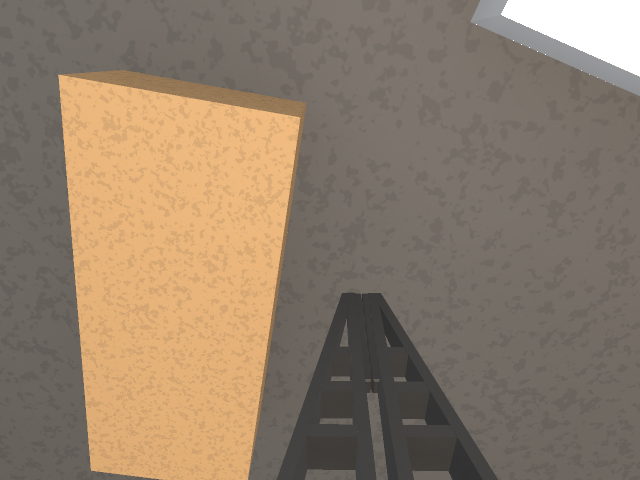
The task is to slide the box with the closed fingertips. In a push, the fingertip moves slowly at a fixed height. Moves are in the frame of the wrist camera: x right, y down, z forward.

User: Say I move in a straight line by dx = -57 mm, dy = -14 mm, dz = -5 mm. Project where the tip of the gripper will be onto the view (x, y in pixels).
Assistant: [151, 248]

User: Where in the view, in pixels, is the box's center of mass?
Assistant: [190, 300]

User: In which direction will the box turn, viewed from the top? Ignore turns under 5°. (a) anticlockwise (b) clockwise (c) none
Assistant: a
